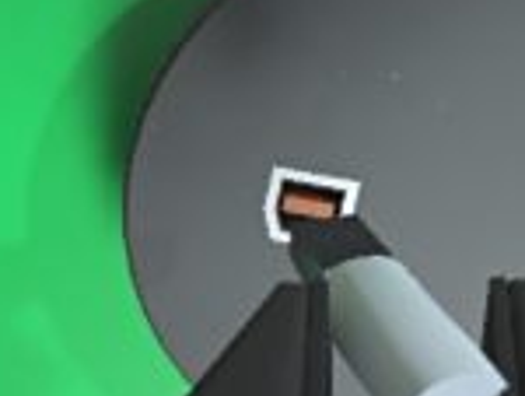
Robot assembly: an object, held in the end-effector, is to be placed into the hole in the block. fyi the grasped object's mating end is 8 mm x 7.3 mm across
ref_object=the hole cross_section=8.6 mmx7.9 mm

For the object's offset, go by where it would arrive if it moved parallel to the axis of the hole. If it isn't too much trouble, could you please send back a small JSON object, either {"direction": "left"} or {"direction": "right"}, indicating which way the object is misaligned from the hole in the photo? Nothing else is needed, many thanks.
{"direction": "right"}
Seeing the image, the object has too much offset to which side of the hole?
The right
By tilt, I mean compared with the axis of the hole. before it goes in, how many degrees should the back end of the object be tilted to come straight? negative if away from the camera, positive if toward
+5.0°
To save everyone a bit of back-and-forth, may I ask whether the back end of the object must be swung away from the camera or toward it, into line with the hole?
Toward
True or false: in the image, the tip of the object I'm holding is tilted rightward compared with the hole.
False
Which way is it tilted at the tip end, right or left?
left
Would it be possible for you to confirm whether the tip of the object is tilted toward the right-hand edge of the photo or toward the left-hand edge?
It is tilted toward the left-hand edge.
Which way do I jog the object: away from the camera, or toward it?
away
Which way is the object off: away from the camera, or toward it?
toward
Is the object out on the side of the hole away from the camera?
No
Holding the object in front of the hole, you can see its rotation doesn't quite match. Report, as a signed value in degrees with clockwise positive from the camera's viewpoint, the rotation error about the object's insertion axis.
-12.7 degrees
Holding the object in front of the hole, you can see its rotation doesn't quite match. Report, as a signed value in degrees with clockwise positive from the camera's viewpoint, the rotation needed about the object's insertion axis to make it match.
+12.7 degrees
